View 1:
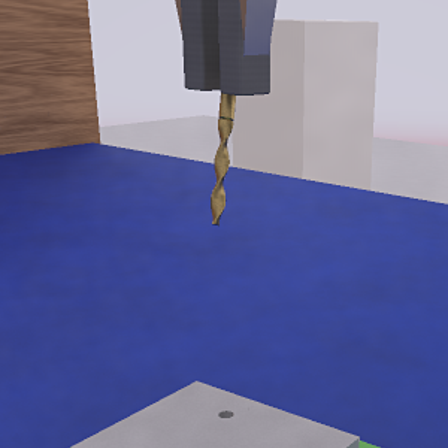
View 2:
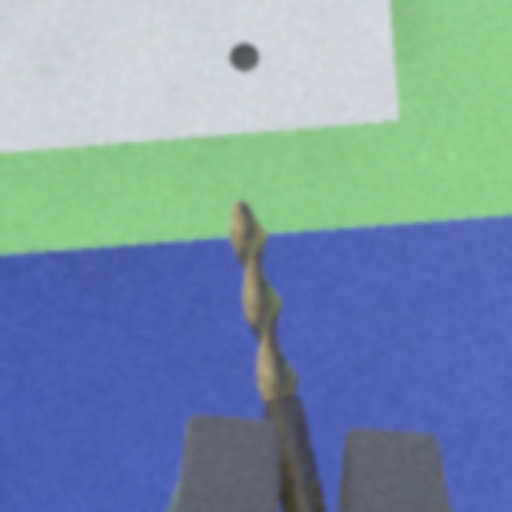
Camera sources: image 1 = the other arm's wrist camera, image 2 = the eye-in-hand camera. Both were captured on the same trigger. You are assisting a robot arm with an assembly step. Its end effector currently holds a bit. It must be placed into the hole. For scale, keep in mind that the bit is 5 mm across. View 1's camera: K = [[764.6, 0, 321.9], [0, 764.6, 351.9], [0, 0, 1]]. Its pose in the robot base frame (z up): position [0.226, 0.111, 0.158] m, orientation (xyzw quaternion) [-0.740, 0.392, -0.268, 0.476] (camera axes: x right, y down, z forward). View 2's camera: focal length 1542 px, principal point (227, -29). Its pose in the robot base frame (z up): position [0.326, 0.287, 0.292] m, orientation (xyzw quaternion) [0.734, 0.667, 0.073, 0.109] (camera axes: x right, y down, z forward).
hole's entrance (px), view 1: (226, 414)
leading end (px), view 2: (243, 211)
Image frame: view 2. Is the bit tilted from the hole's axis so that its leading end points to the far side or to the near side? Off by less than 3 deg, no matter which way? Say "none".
near side
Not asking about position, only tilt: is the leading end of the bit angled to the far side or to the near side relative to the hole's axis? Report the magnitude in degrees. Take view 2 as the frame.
near side, 19 deg
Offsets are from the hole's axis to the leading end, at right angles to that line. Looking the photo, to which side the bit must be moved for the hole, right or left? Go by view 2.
Left
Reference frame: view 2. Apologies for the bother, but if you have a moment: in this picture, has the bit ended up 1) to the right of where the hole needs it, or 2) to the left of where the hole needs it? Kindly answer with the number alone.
1
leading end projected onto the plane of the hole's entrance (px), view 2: (254, 56)
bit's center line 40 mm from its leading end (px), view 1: (228, 100)
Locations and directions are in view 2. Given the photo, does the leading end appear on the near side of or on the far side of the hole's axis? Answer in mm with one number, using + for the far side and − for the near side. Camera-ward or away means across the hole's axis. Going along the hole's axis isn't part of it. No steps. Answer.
-0.4
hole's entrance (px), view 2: (244, 57)
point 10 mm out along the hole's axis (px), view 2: (242, 75)
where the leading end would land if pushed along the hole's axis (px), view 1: (221, 413)
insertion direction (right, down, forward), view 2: [0.04, -0.26, 0.97]
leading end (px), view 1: (215, 224)
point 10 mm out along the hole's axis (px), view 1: (225, 389)
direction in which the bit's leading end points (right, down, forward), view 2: [-0.13, -0.56, 0.82]
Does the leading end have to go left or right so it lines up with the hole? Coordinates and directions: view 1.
right
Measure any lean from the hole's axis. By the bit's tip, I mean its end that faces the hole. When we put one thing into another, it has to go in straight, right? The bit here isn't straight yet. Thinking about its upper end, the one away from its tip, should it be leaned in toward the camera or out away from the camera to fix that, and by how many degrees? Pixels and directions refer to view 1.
In toward the camera, 21 degrees.
